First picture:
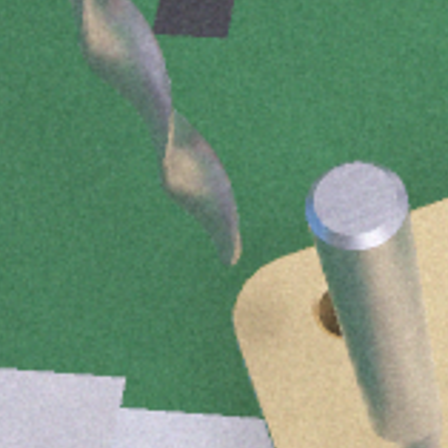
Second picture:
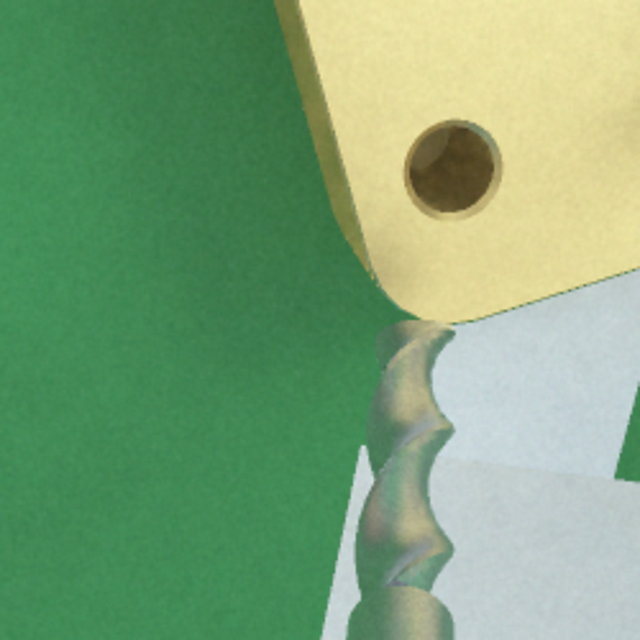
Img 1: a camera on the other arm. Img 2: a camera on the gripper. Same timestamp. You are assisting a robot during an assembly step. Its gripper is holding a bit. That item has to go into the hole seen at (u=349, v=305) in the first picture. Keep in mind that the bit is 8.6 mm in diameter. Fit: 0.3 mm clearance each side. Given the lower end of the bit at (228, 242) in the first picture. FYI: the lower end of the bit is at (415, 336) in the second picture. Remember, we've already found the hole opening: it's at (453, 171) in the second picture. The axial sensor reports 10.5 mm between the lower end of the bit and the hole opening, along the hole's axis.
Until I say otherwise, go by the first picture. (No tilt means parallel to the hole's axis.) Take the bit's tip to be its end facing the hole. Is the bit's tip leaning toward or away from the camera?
It's leaning toward the camera.
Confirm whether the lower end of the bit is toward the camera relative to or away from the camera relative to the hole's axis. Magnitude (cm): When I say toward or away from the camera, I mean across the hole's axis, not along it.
away, 0.95 cm
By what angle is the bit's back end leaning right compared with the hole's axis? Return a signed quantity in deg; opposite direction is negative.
-6
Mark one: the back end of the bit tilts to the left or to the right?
left
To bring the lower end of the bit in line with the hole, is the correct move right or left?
right
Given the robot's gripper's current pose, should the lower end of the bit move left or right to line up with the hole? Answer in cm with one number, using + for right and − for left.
1.31
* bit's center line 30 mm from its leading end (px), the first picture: (134, 74)
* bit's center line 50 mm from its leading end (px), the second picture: (402, 597)
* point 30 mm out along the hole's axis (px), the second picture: (519, 234)
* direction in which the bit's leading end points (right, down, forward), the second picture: [0.07, -0.56, 0.83]
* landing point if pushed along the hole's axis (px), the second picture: (397, 310)
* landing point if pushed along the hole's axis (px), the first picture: (244, 280)
